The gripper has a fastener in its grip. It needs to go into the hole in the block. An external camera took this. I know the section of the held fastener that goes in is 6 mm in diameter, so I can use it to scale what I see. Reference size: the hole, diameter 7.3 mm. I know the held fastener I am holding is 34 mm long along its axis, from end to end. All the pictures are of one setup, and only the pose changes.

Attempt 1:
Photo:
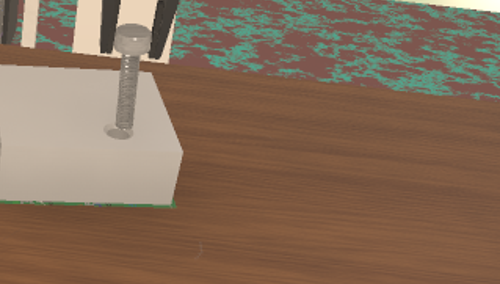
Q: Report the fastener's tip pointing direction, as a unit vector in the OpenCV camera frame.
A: [-0.05, 0.82, 0.58]

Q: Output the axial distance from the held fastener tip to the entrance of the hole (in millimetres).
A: 0.4

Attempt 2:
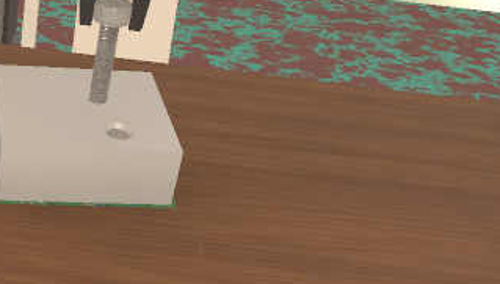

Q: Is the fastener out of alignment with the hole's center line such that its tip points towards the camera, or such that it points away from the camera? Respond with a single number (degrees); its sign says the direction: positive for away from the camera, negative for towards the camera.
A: 0

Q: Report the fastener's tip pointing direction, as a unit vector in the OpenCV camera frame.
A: [-0.12, 0.81, 0.58]

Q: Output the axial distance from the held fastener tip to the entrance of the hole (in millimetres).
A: 10.8

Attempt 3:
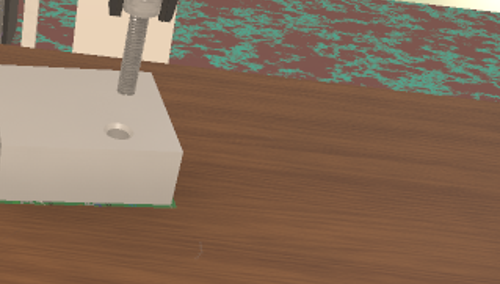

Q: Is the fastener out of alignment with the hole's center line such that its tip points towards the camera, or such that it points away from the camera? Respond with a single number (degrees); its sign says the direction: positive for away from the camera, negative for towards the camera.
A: 0

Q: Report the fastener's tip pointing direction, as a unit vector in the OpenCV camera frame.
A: [-0.12, 0.81, 0.58]

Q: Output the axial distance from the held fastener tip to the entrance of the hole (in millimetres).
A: 14.7
